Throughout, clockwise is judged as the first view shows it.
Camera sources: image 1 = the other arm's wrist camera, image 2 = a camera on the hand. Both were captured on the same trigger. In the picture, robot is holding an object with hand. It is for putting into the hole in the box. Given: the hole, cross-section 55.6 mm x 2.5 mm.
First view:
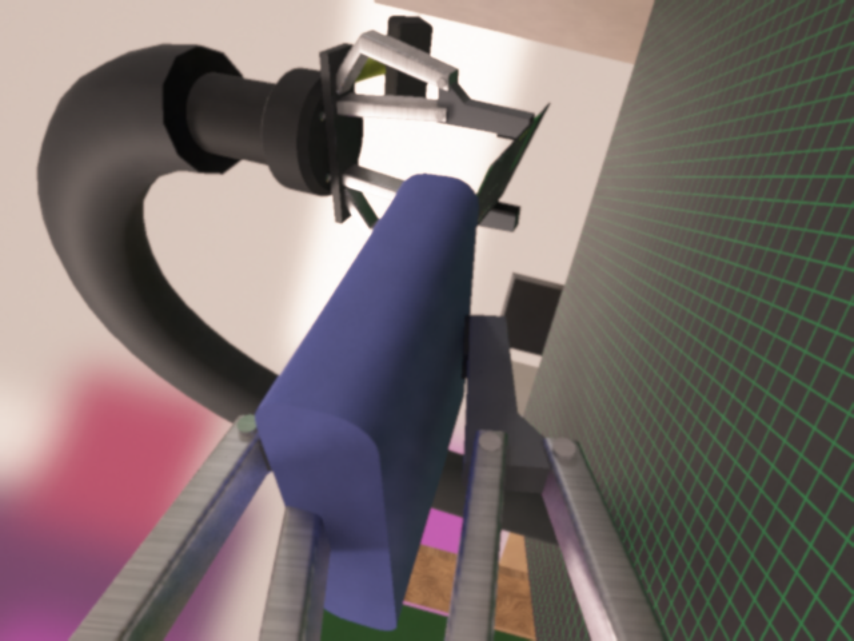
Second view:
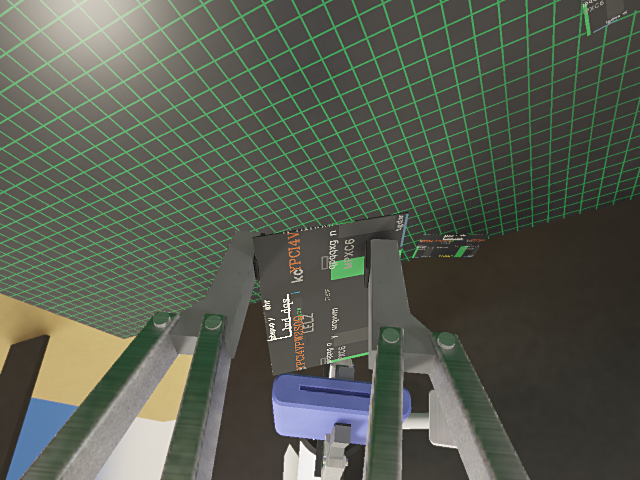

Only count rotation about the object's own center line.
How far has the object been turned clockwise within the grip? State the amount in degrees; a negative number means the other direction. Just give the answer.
19
